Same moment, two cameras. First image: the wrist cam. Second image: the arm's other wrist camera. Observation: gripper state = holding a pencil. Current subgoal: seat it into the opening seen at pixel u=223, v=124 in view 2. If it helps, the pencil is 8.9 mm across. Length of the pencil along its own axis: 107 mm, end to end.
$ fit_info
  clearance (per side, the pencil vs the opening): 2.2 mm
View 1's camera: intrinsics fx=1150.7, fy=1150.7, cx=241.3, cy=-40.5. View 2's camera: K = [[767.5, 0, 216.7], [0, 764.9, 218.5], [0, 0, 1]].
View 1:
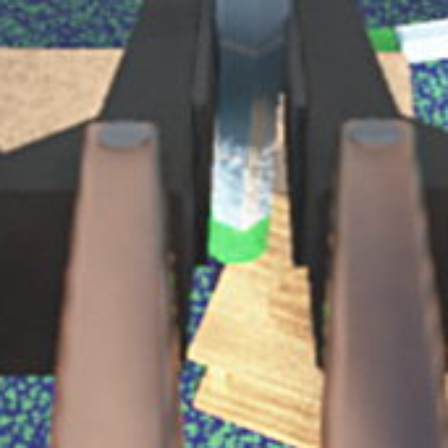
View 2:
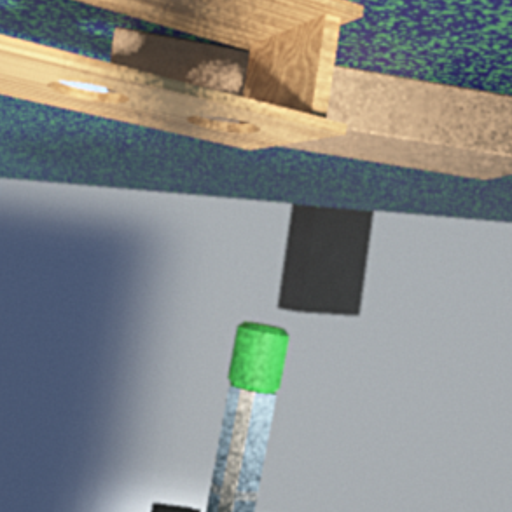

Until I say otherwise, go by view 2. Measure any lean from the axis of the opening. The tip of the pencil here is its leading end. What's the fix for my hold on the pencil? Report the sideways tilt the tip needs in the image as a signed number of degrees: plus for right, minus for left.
-2°
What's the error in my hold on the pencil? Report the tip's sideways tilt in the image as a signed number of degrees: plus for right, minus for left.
2°
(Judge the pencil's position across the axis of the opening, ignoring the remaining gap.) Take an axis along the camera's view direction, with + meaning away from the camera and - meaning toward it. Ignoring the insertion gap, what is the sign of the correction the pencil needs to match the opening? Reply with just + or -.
+
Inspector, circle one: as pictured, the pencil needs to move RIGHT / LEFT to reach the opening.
Left
